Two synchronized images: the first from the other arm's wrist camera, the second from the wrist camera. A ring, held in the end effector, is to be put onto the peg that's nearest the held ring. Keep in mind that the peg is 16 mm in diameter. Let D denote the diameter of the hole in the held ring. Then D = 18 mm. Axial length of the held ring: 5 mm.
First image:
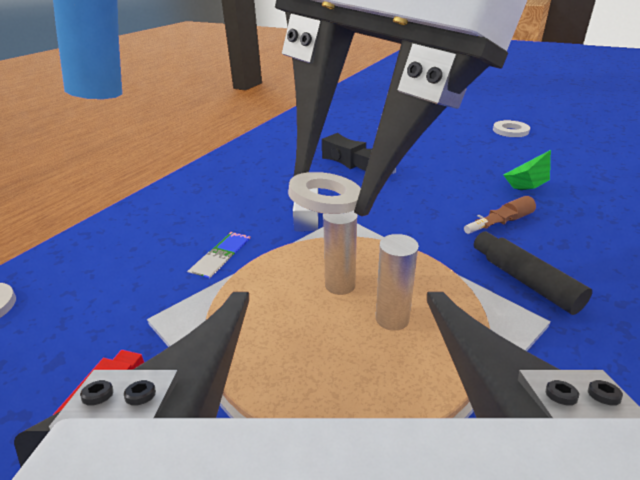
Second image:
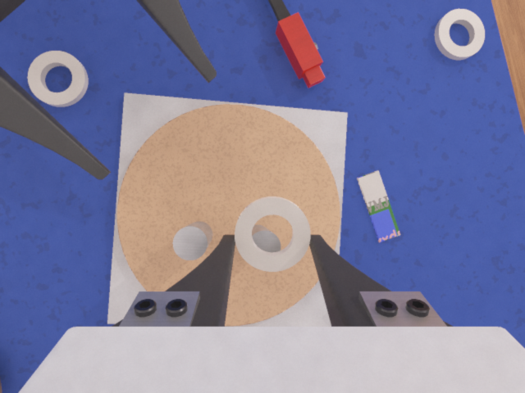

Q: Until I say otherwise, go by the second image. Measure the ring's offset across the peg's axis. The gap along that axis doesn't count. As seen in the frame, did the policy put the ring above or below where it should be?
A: Above
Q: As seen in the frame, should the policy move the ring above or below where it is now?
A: Below
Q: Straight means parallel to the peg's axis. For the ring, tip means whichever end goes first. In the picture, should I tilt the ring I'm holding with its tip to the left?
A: Yes
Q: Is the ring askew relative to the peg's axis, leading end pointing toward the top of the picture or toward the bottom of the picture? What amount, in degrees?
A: Up, 9°
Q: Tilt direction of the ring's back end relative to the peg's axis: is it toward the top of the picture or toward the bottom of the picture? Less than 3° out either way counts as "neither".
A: Down
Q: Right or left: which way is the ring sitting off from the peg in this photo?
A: right
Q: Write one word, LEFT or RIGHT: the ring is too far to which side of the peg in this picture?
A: RIGHT
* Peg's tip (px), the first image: (340, 214)
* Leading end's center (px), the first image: (324, 196)
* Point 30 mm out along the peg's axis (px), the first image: (340, 154)
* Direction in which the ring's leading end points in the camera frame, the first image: [-0.14, 0.85, 0.51]
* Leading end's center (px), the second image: (272, 232)
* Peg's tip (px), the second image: (264, 247)
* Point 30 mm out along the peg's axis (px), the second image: (272, 257)
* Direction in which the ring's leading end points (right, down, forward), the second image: [0.00, -0.14, 0.99]
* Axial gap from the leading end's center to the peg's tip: 12.0 mm
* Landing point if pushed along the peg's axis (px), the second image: (268, 230)
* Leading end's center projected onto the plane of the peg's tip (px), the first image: (325, 220)
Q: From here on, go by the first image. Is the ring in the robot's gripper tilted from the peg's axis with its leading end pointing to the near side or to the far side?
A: Near side
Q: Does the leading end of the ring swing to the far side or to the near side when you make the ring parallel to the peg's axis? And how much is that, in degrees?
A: Far side, 3°
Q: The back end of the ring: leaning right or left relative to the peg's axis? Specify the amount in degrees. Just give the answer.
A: Right, 10°
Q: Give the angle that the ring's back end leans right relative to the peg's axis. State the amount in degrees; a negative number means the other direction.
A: 10
